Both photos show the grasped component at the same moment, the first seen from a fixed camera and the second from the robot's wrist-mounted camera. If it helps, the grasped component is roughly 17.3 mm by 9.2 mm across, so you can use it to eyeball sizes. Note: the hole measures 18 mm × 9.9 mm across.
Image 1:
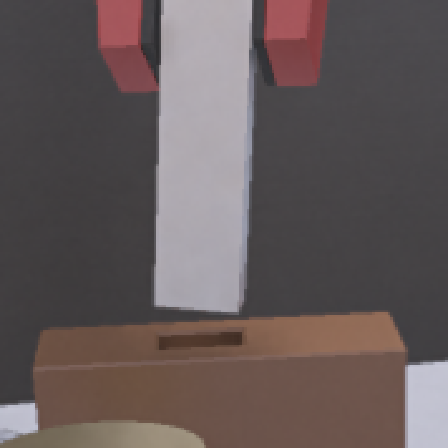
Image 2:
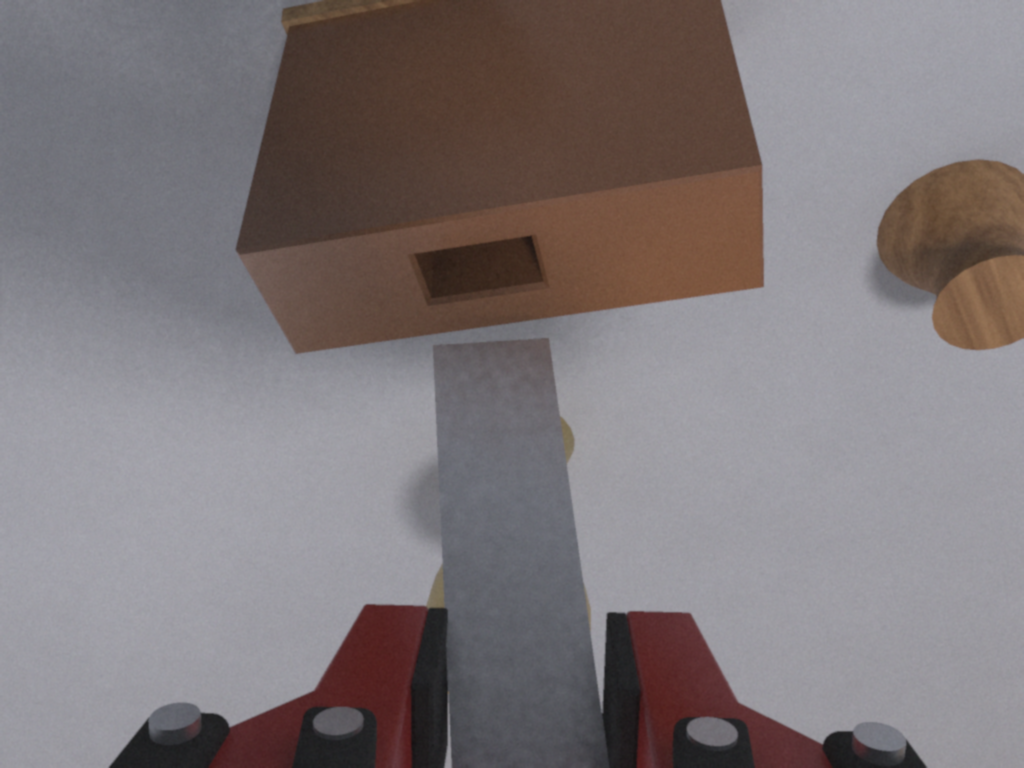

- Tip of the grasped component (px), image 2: (491, 360)
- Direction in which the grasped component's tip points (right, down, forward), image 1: [-0.05, 0.94, 0.33]
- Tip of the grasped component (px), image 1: (199, 302)
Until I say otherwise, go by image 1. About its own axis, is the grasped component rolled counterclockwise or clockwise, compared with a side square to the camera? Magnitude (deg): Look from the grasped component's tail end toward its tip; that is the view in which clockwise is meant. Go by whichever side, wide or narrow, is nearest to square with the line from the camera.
Clockwise, 9 degrees
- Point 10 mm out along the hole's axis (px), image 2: (478, 320)
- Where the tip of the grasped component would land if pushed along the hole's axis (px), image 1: (202, 351)
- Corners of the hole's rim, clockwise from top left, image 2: (413, 257), (531, 239), (543, 285), (431, 302)
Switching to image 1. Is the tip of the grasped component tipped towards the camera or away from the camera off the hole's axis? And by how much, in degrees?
Away, 1 degree
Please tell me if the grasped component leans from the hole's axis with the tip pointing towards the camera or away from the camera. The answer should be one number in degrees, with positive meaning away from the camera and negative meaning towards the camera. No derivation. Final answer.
1
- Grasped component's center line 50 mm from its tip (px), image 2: (520, 675)
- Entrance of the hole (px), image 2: (479, 271)
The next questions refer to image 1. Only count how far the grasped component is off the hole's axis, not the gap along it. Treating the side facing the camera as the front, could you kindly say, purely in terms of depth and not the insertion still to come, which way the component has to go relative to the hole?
Toward the back
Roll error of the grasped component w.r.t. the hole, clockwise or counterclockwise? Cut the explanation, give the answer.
Clockwise
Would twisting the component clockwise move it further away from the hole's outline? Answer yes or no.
Yes
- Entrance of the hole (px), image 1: (200, 338)
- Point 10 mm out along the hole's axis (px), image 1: (198, 293)
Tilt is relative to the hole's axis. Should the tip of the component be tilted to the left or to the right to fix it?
The tip should be tilted to the right.
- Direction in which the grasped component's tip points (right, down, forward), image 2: [-0.08, -0.78, 0.62]
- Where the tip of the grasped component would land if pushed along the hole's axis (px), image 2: (491, 308)
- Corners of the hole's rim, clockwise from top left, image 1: (158, 332), (241, 328), (243, 343), (158, 348)
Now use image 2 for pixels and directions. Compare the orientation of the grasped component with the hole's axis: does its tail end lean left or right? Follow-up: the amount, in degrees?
Right, 4 degrees
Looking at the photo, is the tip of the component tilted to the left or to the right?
To the left.
